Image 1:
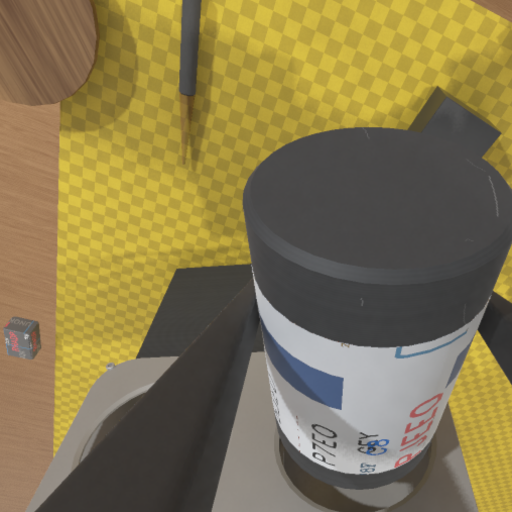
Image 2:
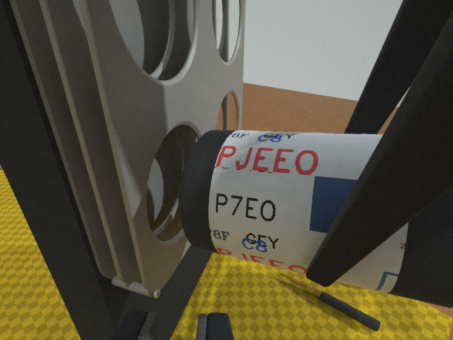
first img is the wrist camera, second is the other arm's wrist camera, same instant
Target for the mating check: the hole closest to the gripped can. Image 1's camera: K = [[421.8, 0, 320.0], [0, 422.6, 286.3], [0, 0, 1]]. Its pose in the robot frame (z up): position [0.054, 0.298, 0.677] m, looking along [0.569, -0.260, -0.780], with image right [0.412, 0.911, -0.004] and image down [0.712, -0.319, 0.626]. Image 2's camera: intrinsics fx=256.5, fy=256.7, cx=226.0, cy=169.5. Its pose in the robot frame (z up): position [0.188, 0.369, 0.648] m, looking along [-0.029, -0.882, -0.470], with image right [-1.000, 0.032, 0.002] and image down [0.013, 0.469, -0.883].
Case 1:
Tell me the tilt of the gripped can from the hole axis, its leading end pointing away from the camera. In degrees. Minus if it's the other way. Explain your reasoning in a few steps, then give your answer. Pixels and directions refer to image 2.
If it were straight, the gripped can would be seen about 71° from end-on
It's seen about 64° from end-on
Its tail end leans 71 - 64 = 7° toward the camera, so its leading end points away from the camera
Answer: 7
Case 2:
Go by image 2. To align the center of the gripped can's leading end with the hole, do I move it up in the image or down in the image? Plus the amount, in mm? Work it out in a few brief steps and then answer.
Leading end at (209, 188), hole at (182, 183)
Gap along the axis ≈ 16.9 mm
Pushed straight in, it lands at (181, 183)
Its miss has a component of 0.5 px down in the image
Scale that way ≈ 1.77 px/mm
Offset = 0.5 / 1.77 = 0.3 mm
Answer: Up, 0.3 mm
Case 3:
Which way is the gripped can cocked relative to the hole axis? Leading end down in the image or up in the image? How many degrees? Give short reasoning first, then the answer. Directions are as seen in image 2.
Leading end at (209, 188)
50 mm back along its center line: (304, 200)
If it were straight, that would be at (303, 205)
The difference has a component of 4.4 px up in the image
At about 2.07 px/mm, that's 4.4 / 2.07 = 2.1 mm
Its tail end leans asin(2.1 / 50) = 2° that way, so its leading end points down in the image
Answer: Down, 2°
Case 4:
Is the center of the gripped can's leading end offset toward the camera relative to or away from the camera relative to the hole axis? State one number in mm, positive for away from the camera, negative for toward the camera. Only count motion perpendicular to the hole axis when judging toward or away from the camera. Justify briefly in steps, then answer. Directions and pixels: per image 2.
Image 2: leading end at (209, 188), hole at (182, 183)
Image 1: leading end at (353, 409), hole at (353, 433)
Let g be the gap along the axis, d the offset away from image 2's camera, and s the offset downward in image 2
s ≈ 0.3 mm
In image 2 it looks 15.2 mm out along the axis: 0.91 g + 0.42 d = 15.2
In image 1 it looks 0.5 mm across the axis (right is positive): -0.83 d + 0.55 s = 0.5
Solving: g = 16.9 mm, d = -0.4 mm
Answer: -0.4
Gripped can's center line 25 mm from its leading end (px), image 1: (357, 375)
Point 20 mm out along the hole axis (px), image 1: (352, 405)
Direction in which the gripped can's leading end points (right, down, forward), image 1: [0.00, 0.71, 0.70]
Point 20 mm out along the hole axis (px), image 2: (215, 189)
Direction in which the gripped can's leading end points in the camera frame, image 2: [-0.92, -0.09, 0.38]
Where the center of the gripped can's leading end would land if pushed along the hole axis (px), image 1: (355, 433)
